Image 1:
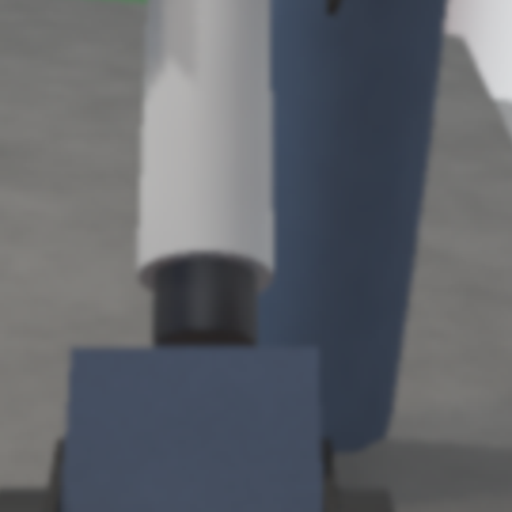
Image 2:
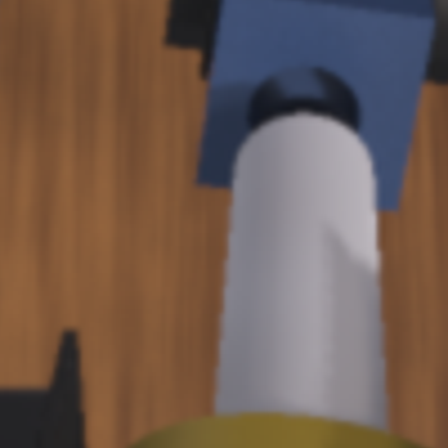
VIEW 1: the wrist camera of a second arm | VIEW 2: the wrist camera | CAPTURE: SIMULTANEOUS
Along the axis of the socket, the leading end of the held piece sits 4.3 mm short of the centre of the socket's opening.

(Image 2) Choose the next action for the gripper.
It's lined up and straight, so slide it straight in.
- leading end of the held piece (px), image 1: (204, 347)
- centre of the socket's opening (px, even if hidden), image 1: (204, 394)
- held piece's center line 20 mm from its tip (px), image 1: (206, 150)
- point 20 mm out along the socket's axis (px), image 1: (206, 190)
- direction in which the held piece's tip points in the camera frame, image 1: [0.00, 0.84, -0.54]
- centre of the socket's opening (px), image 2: (304, 117)
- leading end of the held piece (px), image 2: (304, 139)
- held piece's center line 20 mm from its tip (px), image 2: (302, 258)
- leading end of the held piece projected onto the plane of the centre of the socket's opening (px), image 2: (304, 117)
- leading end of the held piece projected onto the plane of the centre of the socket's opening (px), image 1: (204, 394)
